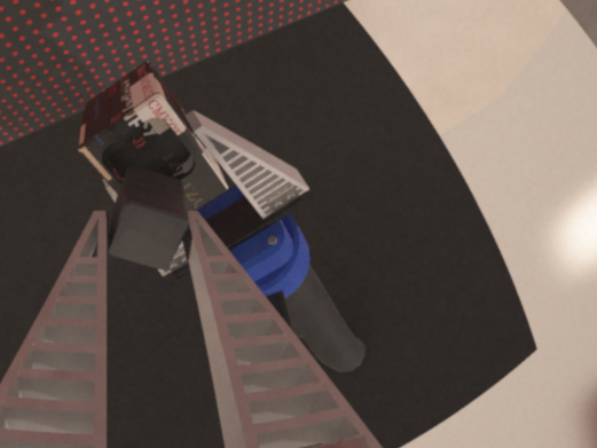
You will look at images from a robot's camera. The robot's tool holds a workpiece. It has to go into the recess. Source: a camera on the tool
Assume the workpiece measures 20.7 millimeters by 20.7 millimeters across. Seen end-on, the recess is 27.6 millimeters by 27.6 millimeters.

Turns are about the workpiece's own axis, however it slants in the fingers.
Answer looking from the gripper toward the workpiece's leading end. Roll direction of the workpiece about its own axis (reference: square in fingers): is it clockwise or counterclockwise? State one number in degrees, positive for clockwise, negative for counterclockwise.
16

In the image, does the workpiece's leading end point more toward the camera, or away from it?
away

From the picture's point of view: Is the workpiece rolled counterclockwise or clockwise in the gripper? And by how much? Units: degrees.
16° clockwise

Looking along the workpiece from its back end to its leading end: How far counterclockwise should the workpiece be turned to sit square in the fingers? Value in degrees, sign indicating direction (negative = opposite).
16
